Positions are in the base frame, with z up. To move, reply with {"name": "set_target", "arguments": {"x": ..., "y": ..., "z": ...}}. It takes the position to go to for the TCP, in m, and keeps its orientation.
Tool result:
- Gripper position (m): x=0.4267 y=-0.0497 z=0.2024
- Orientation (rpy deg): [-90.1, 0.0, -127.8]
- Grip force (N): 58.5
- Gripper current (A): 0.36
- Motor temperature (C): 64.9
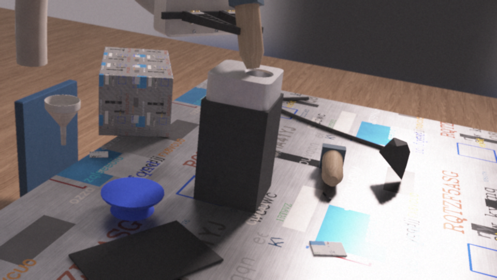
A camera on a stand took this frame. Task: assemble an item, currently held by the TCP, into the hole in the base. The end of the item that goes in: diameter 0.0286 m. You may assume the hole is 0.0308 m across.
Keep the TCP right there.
{"name": "set_target", "arguments": {"x": 0.4267, "y": -0.0497, "z": 0.2024}}
